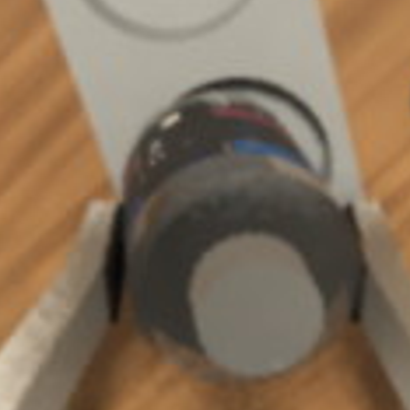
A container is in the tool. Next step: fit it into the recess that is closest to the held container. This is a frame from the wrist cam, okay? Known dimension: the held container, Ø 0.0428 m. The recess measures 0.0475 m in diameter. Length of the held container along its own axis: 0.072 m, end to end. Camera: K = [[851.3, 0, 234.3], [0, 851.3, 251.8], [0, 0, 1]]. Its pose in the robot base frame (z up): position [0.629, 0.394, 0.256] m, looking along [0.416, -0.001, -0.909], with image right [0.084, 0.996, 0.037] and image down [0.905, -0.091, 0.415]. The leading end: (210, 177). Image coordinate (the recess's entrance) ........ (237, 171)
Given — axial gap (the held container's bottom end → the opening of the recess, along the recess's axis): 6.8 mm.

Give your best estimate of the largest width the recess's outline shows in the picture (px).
190 px
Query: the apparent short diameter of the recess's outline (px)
180 px
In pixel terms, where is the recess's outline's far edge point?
(244, 257)
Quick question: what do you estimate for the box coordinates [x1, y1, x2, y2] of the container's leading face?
[130, 98, 289, 250]
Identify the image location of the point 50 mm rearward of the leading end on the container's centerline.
(241, 265)
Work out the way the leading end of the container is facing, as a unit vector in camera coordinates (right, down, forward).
[-0.14, -0.41, 0.90]
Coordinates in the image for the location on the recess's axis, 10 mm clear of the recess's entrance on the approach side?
(239, 185)
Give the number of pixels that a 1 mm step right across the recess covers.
4.0
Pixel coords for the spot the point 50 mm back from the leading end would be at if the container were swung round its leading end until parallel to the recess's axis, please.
(213, 266)
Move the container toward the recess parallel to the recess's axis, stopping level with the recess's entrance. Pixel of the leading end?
(210, 168)
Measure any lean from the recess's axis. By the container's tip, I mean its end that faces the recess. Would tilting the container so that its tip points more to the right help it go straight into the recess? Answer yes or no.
yes
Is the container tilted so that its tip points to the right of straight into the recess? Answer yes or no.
no
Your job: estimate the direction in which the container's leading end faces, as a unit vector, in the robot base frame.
[-0.01, -0.10, -0.99]
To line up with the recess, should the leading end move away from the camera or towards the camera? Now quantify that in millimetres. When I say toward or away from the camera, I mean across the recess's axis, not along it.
away, 1.5 mm
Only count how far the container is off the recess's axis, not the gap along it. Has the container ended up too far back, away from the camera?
No
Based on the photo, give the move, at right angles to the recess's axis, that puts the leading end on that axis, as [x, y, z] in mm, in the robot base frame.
[1.6, 6.7, 0.0]
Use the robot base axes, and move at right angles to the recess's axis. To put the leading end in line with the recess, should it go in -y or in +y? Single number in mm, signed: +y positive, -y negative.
6.7
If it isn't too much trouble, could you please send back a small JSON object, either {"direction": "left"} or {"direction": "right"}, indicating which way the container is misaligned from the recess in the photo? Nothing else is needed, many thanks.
{"direction": "left"}
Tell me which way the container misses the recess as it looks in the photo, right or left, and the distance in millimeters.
Left, 6.7 millimeters
